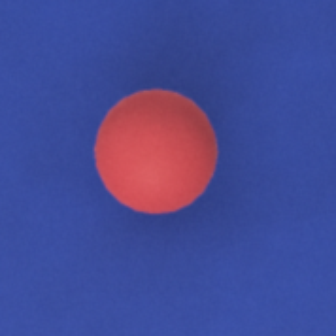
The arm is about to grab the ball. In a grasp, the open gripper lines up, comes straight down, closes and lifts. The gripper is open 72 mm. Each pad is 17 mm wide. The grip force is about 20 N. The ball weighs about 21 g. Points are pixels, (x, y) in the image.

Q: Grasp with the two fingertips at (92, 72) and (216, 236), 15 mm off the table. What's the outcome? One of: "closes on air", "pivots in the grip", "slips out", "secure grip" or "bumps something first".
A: secure grip
